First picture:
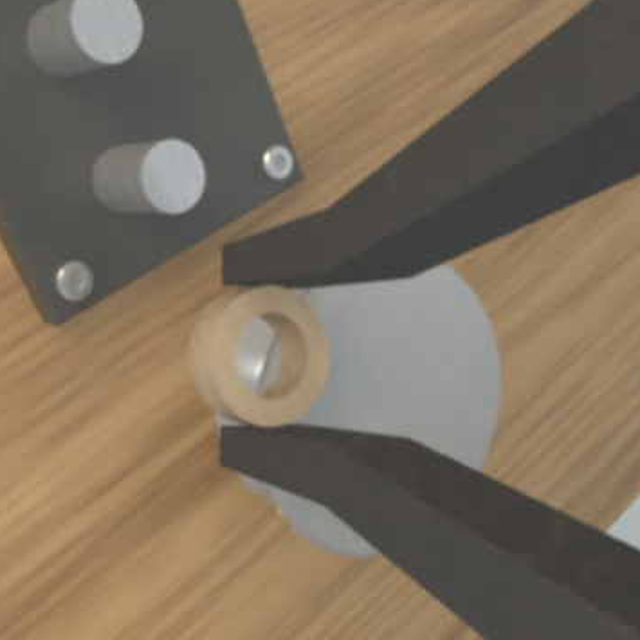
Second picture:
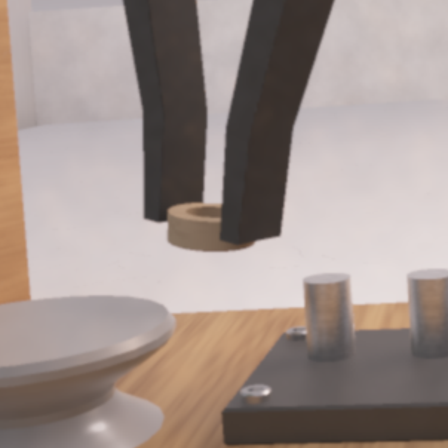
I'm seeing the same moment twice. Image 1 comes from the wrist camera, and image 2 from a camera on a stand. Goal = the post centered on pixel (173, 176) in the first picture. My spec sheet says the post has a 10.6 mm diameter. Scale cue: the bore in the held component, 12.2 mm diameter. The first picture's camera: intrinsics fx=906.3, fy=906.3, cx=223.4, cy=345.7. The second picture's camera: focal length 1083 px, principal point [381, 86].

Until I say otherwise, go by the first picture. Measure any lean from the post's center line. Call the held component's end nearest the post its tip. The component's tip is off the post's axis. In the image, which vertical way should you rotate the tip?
Up
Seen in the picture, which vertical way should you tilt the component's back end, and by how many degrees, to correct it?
Down, 8°
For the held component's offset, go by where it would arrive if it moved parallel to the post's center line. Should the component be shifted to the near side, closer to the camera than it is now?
Yes
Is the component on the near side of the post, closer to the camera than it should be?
No
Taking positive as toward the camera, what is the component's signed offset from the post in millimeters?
-11 mm
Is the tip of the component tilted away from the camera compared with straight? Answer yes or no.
yes
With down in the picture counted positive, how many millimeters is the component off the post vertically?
25 mm
